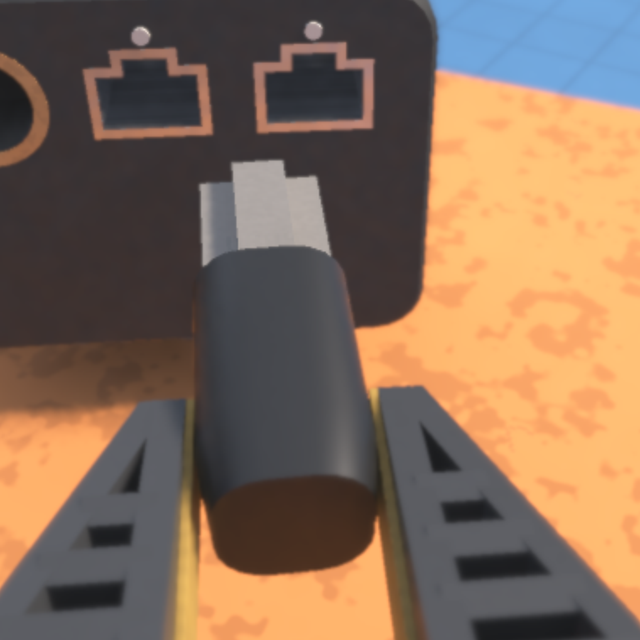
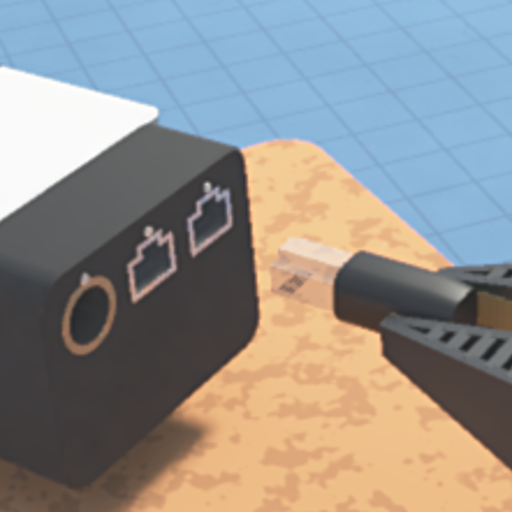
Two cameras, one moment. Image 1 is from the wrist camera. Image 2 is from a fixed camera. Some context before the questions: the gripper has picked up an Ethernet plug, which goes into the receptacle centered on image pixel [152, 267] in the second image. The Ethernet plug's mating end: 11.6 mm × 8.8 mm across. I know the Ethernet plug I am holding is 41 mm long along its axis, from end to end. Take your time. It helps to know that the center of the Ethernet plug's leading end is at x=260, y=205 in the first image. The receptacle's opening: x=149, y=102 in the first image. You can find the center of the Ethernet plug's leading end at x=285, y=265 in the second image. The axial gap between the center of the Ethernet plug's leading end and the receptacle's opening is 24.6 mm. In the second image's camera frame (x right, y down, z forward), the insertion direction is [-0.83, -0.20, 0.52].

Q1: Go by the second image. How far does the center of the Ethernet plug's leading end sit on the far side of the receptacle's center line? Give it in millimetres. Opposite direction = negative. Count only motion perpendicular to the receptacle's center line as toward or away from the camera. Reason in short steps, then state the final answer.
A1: The second image: leading end at x=285, y=265, receptacle at x=152, y=267
The first image: leading end at x=260, y=205, receptacle at x=149, y=102
Let g be the gap along the axis, d the offset away from the second image's camera, and s the offset downward in the second image
s ≈ -8.6 mm
In the second image it looks 25.5 mm out along the axis: 0.82 g + 0.57 d + 0.01 s = 25.5
In the first image it looks 12.3 mm across the axis (right is positive): 0.9 d - 0.44 s = 12.3
Solving: g = 24.6 mm, d = 9.5 mm
Answer: 9.5
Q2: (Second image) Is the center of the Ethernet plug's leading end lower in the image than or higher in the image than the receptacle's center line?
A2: higher
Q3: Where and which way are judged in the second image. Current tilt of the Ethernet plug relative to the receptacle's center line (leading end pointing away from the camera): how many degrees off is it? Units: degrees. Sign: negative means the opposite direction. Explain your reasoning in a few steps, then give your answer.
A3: If it were straight, the Ethernet plug would be seen about 59° from end-on
It's seen about 62° from end-on
Its tail end leans 62 - 59 = 3° farther from the camera, so its leading end points closer to the camera
Answer: -3
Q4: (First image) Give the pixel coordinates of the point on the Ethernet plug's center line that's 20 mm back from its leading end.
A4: x=274, y=336
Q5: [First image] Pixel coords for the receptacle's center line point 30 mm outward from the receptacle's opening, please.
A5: x=130, y=247
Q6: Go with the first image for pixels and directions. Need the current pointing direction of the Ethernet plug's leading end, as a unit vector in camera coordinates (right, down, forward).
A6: [-0.13, -0.65, 0.75]
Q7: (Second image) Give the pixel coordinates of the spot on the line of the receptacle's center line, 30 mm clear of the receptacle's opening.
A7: x=271, y=306
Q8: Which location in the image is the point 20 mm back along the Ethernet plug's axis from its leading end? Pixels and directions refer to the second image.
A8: x=370, y=291
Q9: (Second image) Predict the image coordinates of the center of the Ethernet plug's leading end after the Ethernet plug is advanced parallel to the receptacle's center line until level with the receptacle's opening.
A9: x=189, y=235
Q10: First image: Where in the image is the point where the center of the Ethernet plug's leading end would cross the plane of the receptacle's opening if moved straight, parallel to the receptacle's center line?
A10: x=255, y=93
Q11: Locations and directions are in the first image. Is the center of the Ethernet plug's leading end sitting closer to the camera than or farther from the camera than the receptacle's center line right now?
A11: closer
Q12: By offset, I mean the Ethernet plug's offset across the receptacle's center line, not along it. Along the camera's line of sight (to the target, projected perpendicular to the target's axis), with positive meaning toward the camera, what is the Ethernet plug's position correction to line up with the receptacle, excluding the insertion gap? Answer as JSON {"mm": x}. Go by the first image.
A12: {"mm": -2.3}
